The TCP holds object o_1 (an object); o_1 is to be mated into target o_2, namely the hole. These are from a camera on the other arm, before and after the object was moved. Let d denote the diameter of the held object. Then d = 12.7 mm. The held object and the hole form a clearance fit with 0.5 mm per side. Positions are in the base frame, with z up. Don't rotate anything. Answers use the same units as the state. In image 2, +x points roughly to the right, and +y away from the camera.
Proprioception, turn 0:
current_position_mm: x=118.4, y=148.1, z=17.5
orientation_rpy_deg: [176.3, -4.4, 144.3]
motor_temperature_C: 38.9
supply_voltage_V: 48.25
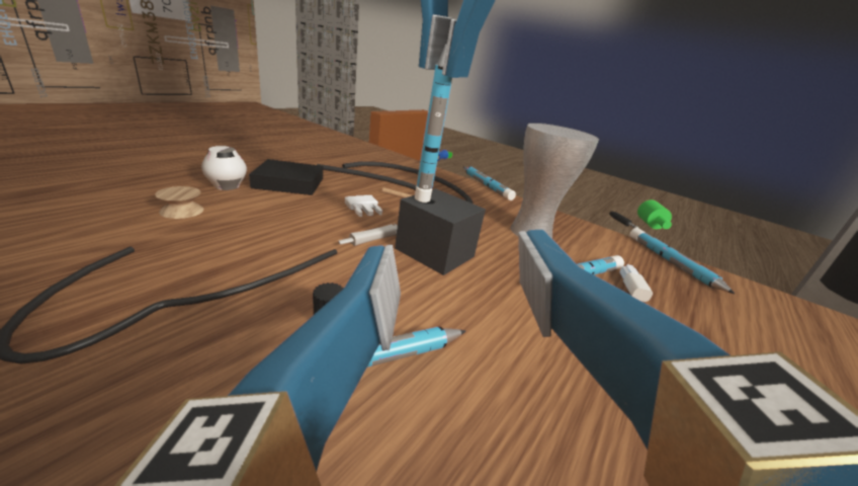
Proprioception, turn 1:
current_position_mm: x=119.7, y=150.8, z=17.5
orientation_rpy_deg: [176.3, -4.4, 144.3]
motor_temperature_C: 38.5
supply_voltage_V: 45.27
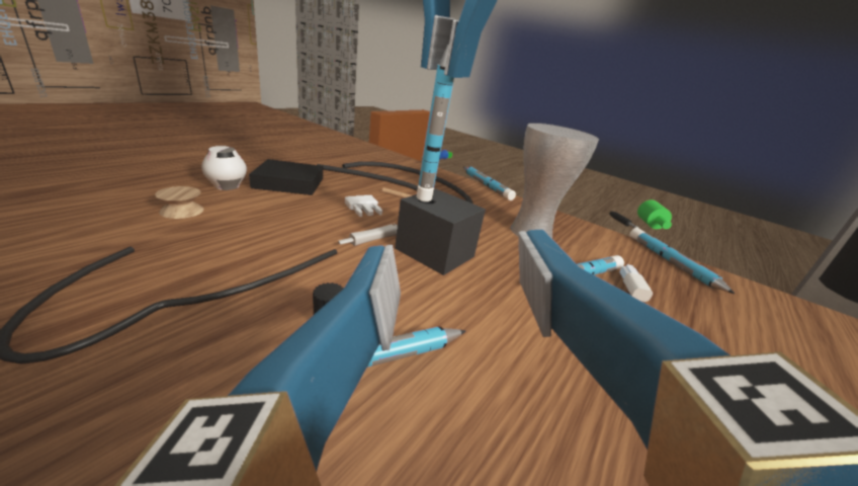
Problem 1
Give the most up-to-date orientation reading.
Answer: [176.3, -4.4, 144.3]
